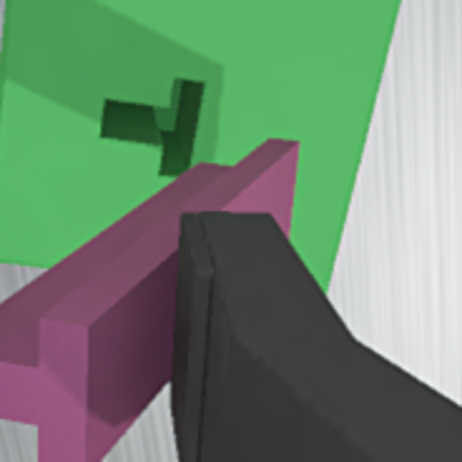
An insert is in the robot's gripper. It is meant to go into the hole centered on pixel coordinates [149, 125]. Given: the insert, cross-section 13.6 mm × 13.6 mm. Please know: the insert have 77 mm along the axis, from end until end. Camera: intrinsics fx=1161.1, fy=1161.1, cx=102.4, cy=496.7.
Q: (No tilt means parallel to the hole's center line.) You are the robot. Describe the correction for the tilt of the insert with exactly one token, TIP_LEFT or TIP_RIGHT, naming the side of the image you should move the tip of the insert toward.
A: TIP_LEFT

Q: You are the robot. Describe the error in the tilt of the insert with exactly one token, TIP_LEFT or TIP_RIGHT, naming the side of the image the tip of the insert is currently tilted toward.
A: TIP_RIGHT

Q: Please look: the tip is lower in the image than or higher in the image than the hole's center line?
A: lower

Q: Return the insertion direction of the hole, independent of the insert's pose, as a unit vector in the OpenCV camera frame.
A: [-0.02, -0.51, 0.86]

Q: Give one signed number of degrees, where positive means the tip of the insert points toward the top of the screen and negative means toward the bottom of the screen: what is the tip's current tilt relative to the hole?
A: -2

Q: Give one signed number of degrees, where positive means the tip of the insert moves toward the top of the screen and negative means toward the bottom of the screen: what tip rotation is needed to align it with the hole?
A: 2

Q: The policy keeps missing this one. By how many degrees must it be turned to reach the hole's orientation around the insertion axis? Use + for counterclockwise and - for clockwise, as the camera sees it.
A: -7°

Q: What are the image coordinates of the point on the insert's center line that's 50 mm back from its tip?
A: (121, 294)

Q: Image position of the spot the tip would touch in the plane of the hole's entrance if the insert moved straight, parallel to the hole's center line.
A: (234, 160)

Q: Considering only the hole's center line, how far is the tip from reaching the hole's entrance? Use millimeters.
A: Hard to tell when looking along the axis: probably 9 to 28 mm. A side view would settle it.

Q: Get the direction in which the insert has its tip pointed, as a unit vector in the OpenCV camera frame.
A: [0.35, -0.44, 0.82]

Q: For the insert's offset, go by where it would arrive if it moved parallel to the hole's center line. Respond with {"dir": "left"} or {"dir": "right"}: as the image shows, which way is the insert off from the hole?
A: {"dir": "right"}

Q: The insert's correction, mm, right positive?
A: -12.7 mm

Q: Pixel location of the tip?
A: (245, 186)

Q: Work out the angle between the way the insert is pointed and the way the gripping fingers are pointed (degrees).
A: 22 degrees
